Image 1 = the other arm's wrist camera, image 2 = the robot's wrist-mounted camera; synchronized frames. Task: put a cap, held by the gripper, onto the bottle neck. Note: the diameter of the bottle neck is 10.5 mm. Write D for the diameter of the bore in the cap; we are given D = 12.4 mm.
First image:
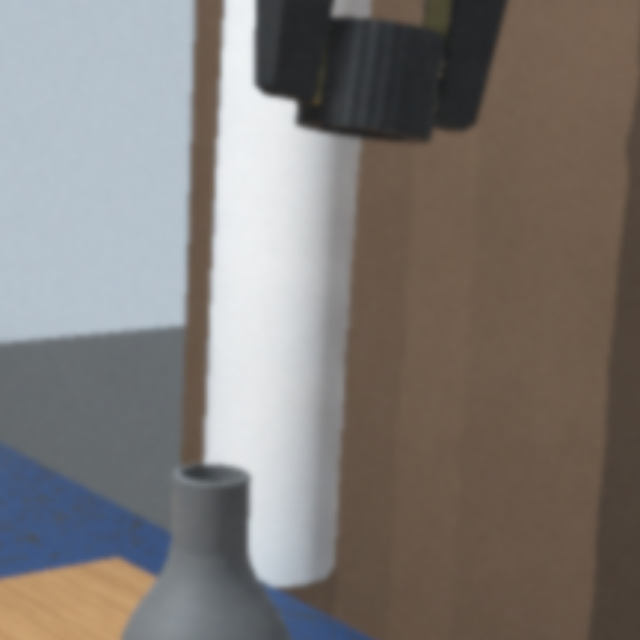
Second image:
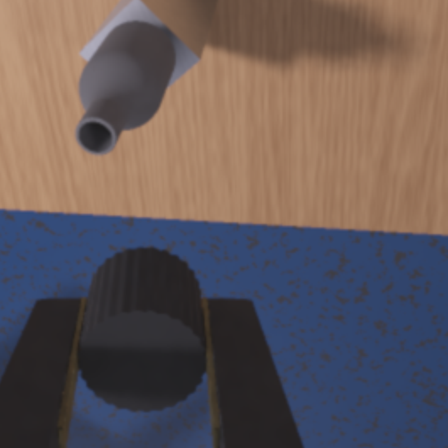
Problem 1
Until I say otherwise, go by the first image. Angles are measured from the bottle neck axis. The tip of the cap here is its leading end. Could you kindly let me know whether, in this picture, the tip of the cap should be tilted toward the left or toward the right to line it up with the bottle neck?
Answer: The tip should be tilted toward the right.

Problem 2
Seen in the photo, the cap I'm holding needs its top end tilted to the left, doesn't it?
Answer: Yes
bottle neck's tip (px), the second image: (95, 137)
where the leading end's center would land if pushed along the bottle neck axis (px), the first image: (346, 457)
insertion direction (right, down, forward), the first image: [-0.03, 0.97, 0.23]

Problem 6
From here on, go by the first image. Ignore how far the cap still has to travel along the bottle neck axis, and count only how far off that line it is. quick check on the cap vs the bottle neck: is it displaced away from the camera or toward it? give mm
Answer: away from the camera, 11 mm

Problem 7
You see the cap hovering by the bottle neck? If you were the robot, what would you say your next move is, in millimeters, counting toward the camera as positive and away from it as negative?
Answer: +11 mm
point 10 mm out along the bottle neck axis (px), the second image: (83, 160)
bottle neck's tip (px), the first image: (212, 473)
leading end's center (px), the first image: (362, 133)
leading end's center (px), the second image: (145, 294)
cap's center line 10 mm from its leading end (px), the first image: (372, 58)
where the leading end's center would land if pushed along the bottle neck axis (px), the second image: (183, 147)
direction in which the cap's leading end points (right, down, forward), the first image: [-0.13, 0.99, 0.06]
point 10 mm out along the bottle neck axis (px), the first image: (214, 400)

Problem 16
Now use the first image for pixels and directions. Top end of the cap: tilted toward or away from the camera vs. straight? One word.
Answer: away
